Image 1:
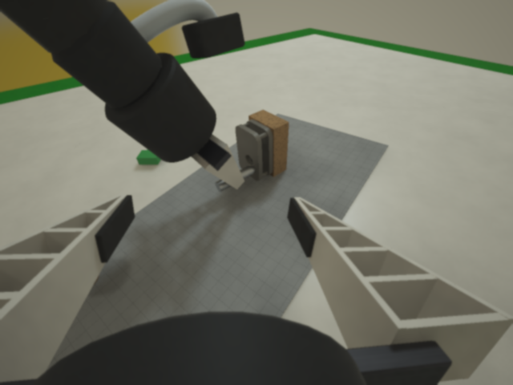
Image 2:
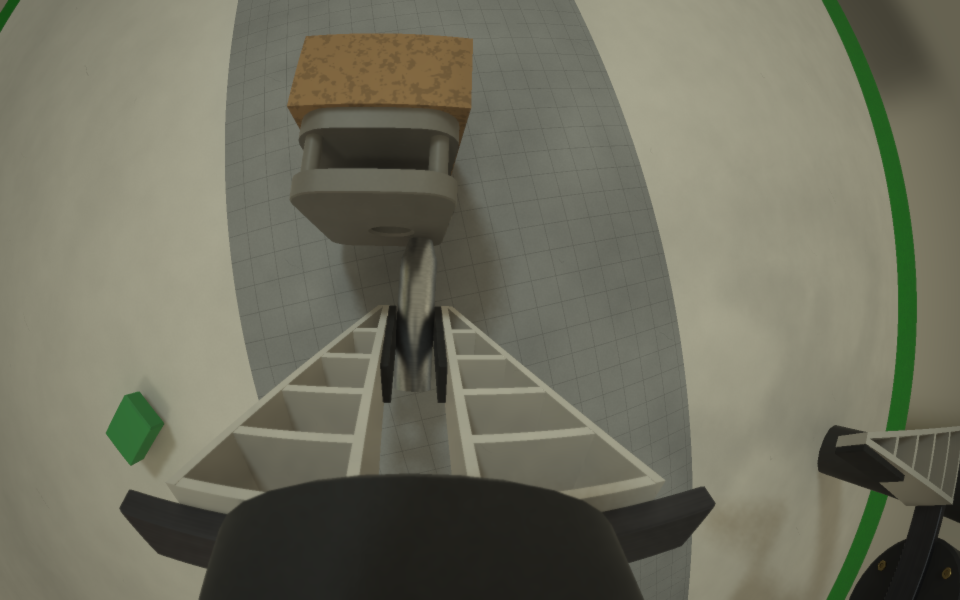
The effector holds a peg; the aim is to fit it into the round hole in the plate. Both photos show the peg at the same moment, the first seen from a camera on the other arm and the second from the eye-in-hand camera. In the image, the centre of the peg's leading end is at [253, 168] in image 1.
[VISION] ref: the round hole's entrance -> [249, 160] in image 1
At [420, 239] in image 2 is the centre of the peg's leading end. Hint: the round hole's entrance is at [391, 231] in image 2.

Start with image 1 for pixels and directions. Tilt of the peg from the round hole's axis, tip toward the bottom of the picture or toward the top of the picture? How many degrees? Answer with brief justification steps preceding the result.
Tip at [253, 168]
50 mm back along its center line: [220, 185]
If it were straight, that would be at [221, 186]
The difference has a component of 0.8 px toward the top of the picture
At about 0.84 px/mm, that's 0.8 / 0.84 = 1.0 mm
Its rear end leans asin(1.0 / 50) = 1° that way, so its tip points toward the bottom of the picture
So: down, 1°
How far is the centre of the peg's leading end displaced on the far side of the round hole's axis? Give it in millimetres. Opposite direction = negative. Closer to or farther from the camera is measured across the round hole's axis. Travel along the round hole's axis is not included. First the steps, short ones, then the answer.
Image 1: tip at [253, 168], round hole at [249, 160]
Image 2: tip at [420, 239], round hole at [391, 231]
Let g be the gap along the axis, d the offset away from image 1's camera, and s the offset downward in image 1
s ≈ 11.7 mm
In image 1 it looks -0.5 mm out along the axis: 0.88 g + 0.47 d - 0.01 s = -0.5
In image 2 it looks 10.8 mm across the axis (right is positive): -0.68 d + 0.73 s = 10.8
Solving: g = 1.3 mm, d = -3.3 mm
So: -3.3
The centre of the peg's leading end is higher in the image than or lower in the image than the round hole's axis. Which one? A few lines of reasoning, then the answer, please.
Tip at [253, 168], round hole at [249, 160]
Gap along the axis ≈ 1.3 mm
Pushed straight in, it lands at [254, 168]
Its miss has a component of 9.1 px toward the bottom of the picture
Scale that way ≈ 0.78 px/mm
Offset = 9.1 / 0.78 = 11.7 mm
So: lower
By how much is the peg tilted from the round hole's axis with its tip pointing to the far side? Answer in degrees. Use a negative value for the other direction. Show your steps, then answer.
If it were straight, the peg would be seen about 62° from end-on
It's seen about 64° from end-on
Its rear end leans 64 - 62 = 2° to the far side, so its tip points to the near side
So: -2
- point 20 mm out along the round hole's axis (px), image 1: [236, 167]
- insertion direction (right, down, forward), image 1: [0.77, -0.47, 0.43]
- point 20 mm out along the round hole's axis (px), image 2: [389, 289]
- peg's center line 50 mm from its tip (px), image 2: [412, 378]
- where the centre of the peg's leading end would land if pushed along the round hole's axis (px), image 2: [420, 236]
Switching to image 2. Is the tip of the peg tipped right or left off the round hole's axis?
right
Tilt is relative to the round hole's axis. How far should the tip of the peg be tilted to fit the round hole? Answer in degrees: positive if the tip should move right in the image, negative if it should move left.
-2°
